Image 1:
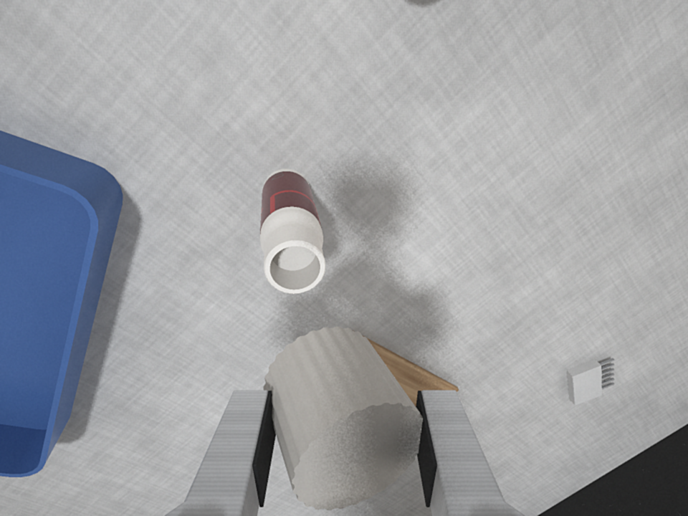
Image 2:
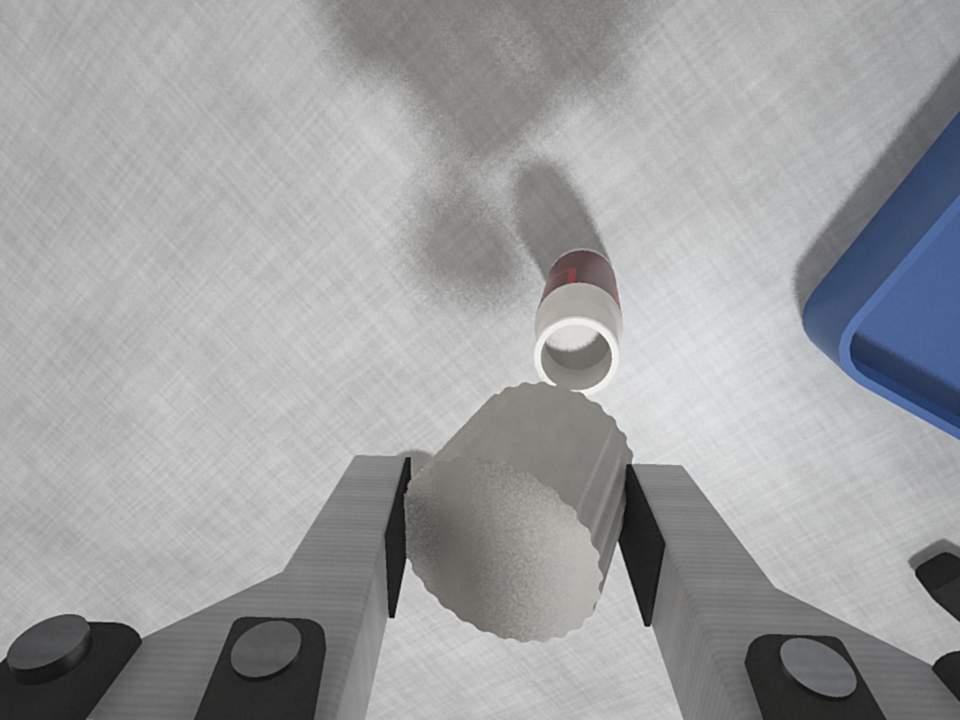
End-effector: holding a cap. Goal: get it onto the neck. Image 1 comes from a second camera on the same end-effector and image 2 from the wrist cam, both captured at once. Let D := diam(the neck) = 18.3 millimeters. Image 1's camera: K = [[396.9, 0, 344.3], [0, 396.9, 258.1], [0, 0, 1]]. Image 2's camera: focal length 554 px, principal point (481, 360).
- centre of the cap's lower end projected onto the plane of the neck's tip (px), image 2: (562, 352)
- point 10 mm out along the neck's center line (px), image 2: (574, 376)
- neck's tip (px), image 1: (295, 268)
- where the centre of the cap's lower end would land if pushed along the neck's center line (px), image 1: (305, 270)
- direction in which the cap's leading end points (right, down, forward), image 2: [0.40, -0.34, 0.85]
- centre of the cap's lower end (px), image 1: (321, 375)
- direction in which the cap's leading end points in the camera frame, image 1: [-0.38, -0.44, 0.82]
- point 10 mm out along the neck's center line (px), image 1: (297, 286)
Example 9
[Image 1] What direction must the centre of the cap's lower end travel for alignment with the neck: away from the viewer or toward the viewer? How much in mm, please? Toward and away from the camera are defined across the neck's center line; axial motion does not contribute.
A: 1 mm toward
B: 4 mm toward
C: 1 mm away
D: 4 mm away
A
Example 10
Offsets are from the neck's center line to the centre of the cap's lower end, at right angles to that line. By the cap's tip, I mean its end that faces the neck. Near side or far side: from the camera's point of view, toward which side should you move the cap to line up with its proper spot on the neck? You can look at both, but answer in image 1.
Near side
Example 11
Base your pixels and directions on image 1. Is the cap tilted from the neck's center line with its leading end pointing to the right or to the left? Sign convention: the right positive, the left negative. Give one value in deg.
-13.0
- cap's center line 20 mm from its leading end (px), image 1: (361, 456)
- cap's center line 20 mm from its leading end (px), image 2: (494, 551)
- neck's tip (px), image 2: (575, 358)
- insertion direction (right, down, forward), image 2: [0.18, -0.37, 0.91]
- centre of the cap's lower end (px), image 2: (547, 460)
